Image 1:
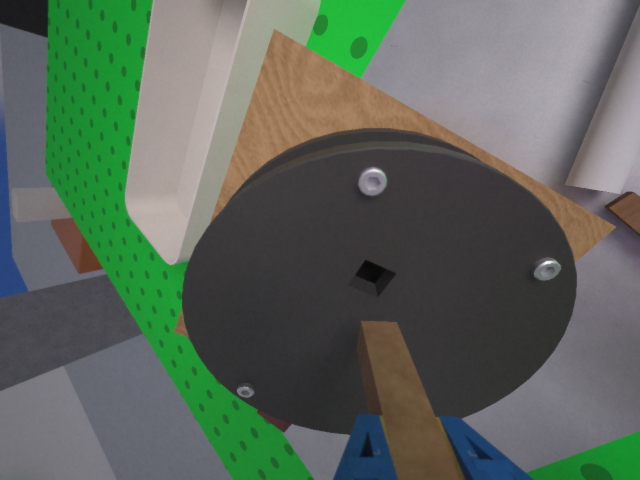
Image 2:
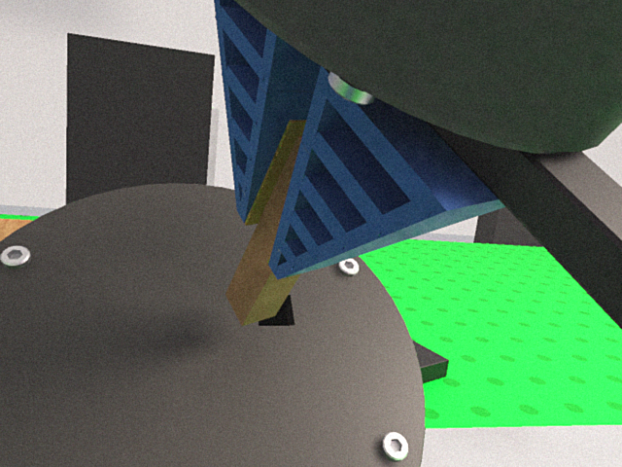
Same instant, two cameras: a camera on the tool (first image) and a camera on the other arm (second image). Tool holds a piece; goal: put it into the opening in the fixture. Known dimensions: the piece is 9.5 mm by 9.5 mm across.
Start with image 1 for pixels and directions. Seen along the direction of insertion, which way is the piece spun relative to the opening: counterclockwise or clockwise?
It's spun counterclockwise.
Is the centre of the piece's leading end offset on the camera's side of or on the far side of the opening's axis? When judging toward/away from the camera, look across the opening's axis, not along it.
Far side
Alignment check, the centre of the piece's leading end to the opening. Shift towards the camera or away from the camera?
Towards
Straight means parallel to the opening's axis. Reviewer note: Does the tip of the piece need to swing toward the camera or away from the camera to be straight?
The tip needs to swing 6.5° toward the camera.
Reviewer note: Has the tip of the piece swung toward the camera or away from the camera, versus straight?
The tip has swung 6.5° away from the camera.
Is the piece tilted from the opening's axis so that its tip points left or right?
Left
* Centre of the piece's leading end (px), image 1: [376, 335]
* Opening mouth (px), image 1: [371, 279]
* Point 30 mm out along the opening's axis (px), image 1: [390, 376]
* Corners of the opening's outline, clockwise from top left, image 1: [365, 259], [396, 273], [377, 297], [347, 285]
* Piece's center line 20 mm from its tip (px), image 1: [395, 403]
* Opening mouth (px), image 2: [275, 309]
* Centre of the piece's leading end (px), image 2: [250, 305]
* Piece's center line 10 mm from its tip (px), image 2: [262, 281]
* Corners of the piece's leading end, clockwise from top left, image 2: [225, 294], [257, 285], [275, 315], [241, 326]
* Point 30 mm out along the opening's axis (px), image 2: [300, 239]
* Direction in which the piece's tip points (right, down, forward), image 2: [-0.38, 0.65, 0.66]
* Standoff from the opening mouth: 10.8 mm
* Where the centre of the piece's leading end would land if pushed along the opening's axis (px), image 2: [243, 327]
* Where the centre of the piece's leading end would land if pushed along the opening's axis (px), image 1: [371, 307]
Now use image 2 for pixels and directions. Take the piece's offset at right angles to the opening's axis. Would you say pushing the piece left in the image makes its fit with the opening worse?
Yes
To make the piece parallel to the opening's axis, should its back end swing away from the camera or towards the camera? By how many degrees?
3.2° towards
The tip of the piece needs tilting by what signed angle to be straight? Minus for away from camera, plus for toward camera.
-3.2°
